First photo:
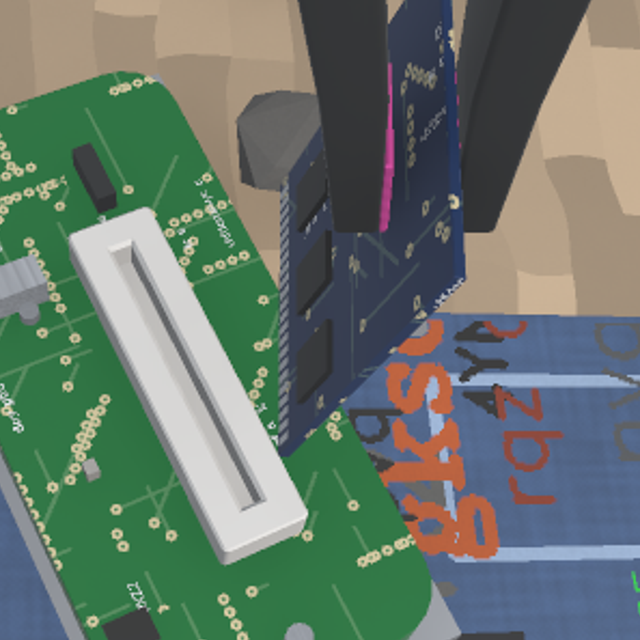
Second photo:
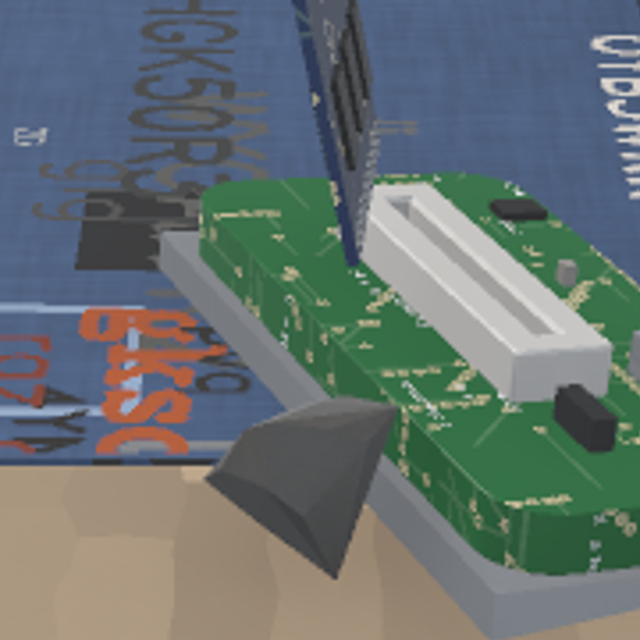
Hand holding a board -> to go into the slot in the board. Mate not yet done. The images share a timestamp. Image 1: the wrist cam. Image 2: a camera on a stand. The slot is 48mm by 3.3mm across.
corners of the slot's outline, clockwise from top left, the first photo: (112, 249), (130, 242), (261, 498), (241, 506)
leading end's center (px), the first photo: (283, 316)
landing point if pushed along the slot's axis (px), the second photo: (360, 263)
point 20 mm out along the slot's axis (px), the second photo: (485, 119)
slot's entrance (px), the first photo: (184, 370)
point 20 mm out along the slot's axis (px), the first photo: (188, 310)
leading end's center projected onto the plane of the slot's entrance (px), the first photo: (278, 342)
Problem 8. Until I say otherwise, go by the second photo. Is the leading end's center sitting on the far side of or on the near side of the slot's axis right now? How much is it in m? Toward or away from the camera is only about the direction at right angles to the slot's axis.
near side, 0.0055 m
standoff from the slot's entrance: 0.0087 m
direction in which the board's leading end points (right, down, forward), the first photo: [-0.37, 0.35, 0.86]
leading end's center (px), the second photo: (365, 201)
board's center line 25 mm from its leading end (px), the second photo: (327, 13)
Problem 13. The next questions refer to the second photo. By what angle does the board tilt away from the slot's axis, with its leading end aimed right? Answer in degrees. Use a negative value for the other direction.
15.3
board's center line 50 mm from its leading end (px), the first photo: (428, 135)
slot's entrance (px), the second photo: (470, 262)
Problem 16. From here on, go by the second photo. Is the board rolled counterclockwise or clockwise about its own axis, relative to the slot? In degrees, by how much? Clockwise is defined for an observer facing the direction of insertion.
clockwise, 26.8°
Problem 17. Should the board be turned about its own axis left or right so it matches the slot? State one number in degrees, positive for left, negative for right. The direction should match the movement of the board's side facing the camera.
-26.8
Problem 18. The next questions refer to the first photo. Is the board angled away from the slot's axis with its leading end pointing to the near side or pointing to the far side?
near side
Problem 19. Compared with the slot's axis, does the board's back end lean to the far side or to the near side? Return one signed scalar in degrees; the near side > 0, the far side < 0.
-2.2
